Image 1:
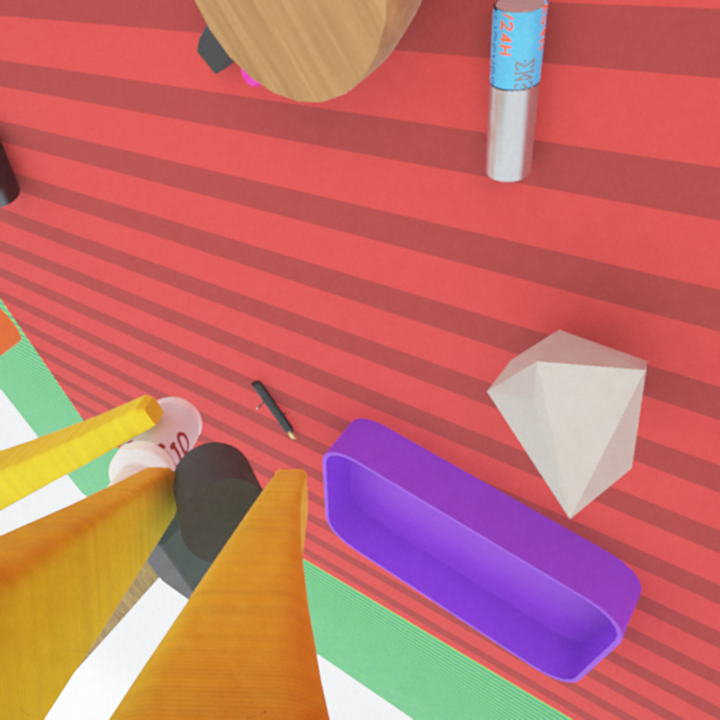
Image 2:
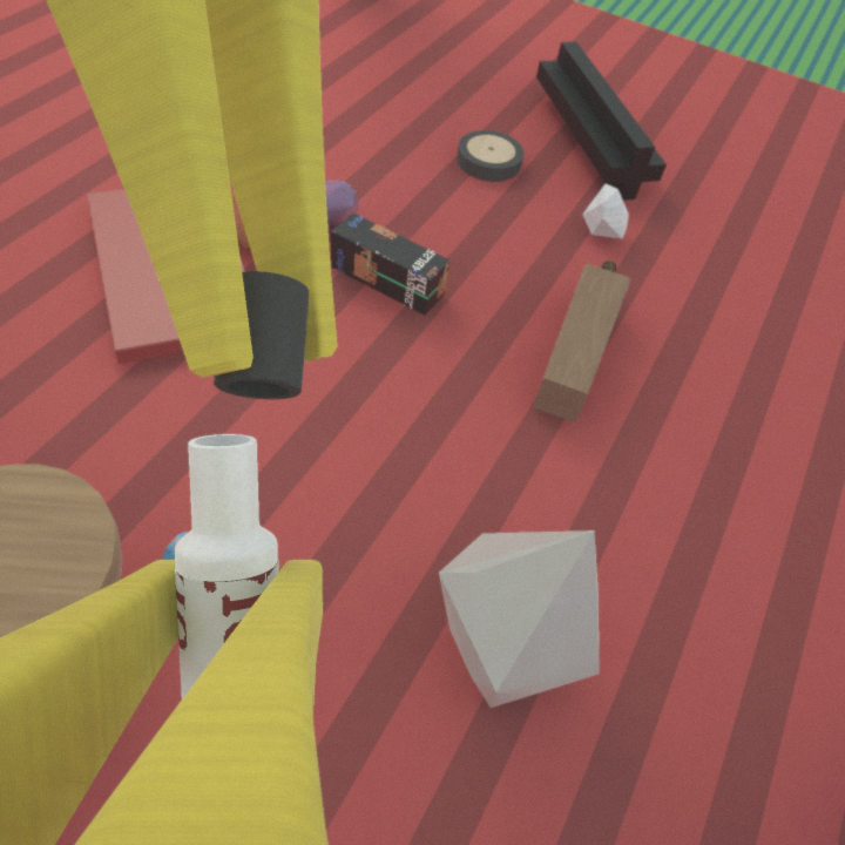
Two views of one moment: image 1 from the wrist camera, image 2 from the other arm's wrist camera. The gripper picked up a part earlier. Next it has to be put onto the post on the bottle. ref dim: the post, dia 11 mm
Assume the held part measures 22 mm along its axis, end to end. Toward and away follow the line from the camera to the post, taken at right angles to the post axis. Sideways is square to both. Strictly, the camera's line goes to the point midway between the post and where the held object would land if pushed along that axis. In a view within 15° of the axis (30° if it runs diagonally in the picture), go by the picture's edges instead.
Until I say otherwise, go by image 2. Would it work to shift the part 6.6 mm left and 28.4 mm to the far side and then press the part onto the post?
No. That move goes the wrong way. Swing the part's back end 7.0° left and 21.6° to the near side, pivoting on its leading end. Shift the part 6.6 mm left and 28.4 mm to the near side. Then slide it straight on.
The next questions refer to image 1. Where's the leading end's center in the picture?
(212, 478)
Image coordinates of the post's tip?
(115, 516)
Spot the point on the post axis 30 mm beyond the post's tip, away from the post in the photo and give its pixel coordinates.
(58, 606)
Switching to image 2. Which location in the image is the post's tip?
(222, 440)
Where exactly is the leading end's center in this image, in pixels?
(257, 389)
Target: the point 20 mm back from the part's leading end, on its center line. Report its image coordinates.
(266, 296)
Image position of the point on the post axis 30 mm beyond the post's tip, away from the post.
(215, 255)
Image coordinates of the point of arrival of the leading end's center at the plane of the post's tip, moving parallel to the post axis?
(258, 411)
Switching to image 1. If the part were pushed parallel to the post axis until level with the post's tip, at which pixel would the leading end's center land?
(217, 468)
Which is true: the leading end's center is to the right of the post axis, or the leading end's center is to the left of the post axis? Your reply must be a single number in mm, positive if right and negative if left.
15.5
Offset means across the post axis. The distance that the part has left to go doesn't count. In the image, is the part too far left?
No
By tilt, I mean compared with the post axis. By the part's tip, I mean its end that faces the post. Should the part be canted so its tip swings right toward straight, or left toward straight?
Right
